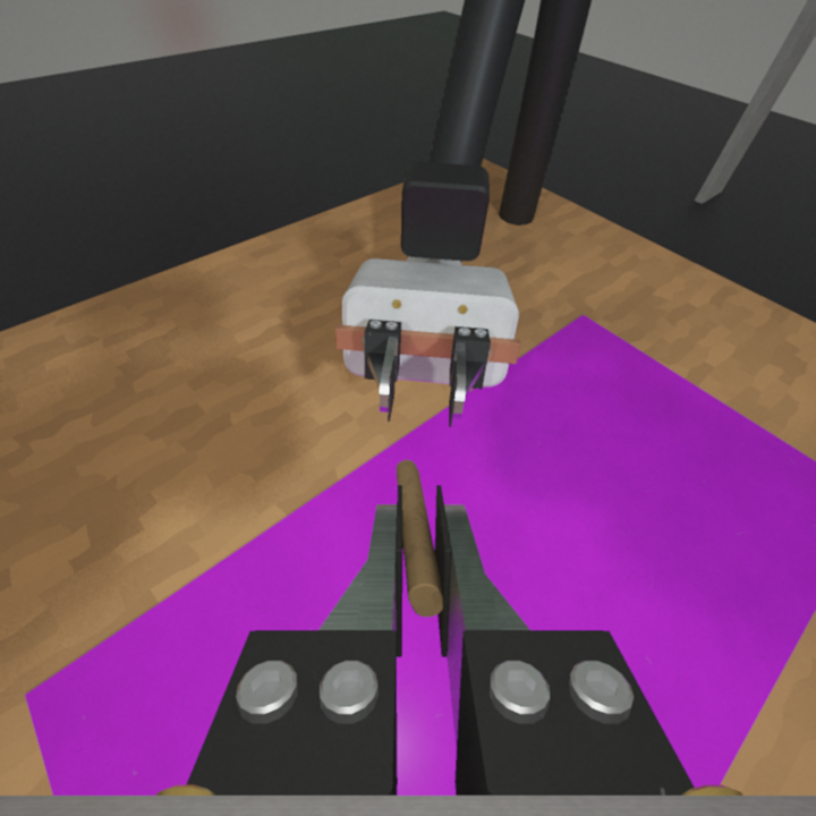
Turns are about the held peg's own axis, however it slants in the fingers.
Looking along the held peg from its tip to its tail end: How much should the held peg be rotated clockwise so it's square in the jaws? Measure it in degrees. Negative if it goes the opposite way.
-22
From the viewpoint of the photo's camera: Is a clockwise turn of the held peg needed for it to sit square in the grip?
Yes
